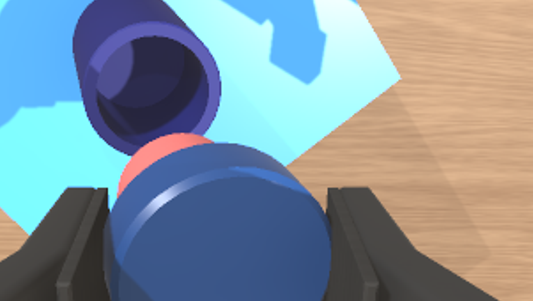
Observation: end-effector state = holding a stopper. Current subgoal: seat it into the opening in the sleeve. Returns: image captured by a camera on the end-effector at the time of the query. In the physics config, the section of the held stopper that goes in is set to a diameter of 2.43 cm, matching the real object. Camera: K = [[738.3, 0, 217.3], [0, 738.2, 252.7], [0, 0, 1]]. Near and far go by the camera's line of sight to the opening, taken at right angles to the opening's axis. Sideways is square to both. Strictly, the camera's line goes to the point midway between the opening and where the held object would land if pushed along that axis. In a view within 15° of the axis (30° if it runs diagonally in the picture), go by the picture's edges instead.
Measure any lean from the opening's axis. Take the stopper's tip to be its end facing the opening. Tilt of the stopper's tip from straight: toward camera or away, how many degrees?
Toward, 2°
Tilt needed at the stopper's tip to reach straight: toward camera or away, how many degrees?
Away, 2°
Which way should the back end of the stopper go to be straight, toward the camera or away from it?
Toward the camera, by 2°.
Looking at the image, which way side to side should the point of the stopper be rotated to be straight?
Right
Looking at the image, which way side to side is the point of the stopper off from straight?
Left
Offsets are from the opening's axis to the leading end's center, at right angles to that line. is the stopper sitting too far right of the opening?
no
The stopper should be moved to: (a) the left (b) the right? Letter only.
b
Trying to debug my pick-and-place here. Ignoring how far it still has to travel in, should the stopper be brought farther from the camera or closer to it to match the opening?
Closer
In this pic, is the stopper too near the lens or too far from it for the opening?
Too far
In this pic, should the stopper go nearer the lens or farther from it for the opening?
Nearer
